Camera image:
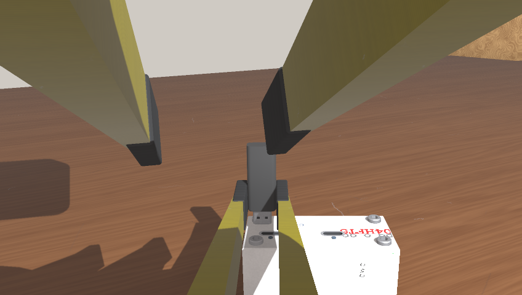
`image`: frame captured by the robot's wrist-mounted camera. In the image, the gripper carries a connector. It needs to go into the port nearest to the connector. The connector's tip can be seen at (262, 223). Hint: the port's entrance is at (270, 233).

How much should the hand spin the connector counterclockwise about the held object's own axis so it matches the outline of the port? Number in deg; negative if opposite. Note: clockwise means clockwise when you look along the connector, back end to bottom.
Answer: -1
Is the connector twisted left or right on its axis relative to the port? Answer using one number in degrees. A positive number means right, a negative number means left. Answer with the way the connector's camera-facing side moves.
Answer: 1
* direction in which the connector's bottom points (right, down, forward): [0.01, 0.96, 0.28]
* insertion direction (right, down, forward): [0.02, 0.96, 0.29]
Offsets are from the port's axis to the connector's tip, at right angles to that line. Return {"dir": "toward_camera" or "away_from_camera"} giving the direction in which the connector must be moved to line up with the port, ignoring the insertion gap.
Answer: {"dir": "toward_camera"}
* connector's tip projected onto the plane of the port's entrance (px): (262, 231)
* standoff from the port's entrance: 4.2 mm
